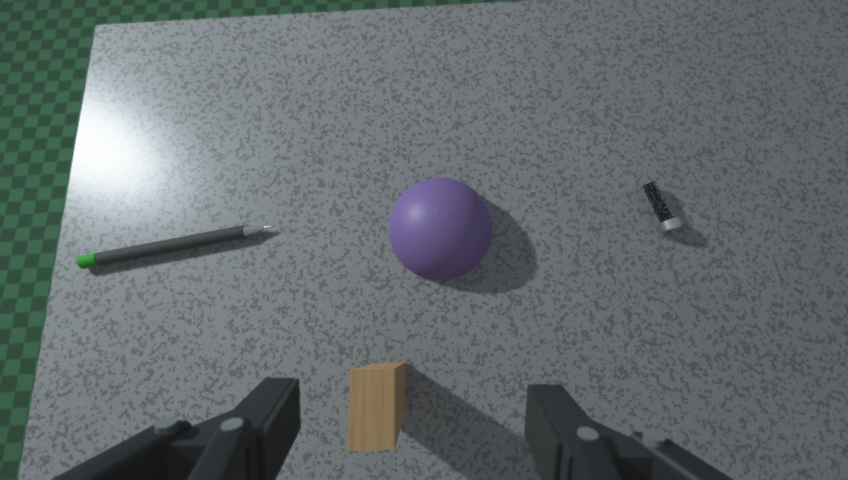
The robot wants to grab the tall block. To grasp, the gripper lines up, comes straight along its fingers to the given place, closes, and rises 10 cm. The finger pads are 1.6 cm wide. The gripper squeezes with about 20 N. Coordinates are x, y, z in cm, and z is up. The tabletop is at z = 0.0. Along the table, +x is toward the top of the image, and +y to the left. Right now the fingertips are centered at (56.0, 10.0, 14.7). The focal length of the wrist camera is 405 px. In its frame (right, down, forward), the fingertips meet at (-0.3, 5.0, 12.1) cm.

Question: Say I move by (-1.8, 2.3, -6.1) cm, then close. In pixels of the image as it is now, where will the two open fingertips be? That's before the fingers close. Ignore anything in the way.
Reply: (286, 431) and (440, 435)

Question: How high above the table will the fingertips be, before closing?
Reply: 8.6 cm

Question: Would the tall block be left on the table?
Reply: No

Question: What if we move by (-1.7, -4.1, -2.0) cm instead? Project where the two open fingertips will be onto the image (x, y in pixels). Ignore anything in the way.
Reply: (435, 451) and (635, 456)

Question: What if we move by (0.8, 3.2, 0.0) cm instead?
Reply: (196, 375) and (417, 380)

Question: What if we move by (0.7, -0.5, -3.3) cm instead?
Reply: (341, 373) and (516, 378)
